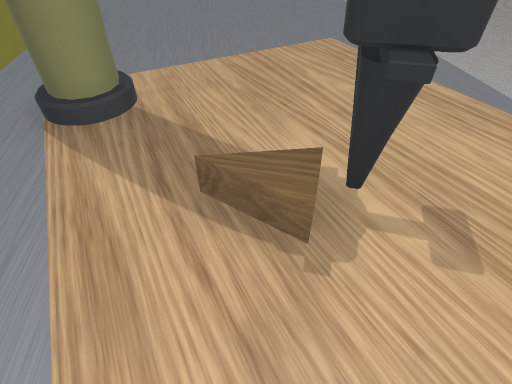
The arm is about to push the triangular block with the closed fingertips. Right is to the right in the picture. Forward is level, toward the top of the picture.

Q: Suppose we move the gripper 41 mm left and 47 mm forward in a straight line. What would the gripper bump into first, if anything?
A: The triangular block
